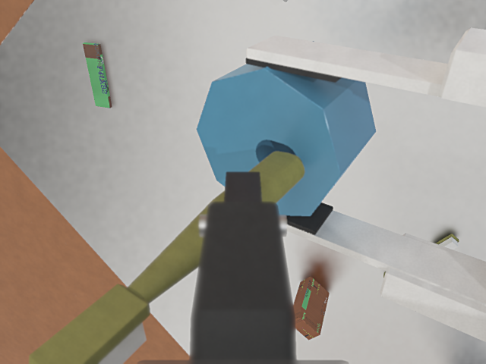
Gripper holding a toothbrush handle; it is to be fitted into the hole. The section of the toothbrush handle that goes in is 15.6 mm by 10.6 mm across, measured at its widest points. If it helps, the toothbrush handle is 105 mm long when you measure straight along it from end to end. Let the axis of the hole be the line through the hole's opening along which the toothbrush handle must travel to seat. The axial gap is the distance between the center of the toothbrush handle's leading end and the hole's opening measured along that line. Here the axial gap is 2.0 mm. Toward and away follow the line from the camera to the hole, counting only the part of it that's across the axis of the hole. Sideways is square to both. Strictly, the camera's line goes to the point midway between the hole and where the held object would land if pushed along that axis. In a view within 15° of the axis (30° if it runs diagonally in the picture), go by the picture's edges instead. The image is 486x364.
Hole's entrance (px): (276, 157)
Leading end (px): (291, 161)
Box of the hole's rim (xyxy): [255, 139, 298, 175]
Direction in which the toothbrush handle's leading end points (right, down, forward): [0.58, -0.47, 0.67]
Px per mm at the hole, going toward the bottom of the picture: 2.5
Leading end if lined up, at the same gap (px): (273, 159)
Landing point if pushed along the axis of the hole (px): (294, 159)

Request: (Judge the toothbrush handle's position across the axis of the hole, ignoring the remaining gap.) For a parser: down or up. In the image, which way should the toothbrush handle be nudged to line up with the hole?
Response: up

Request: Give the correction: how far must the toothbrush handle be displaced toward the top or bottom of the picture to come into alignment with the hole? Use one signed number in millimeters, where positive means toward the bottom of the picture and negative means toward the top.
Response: -5.1 mm

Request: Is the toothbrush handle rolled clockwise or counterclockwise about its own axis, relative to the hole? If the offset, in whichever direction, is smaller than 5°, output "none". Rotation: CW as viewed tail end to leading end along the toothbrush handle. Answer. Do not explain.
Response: none

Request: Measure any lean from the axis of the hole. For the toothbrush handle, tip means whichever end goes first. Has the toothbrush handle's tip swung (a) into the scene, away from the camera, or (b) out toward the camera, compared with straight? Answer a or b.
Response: b

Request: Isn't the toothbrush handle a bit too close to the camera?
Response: Yes
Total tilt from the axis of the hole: 3°
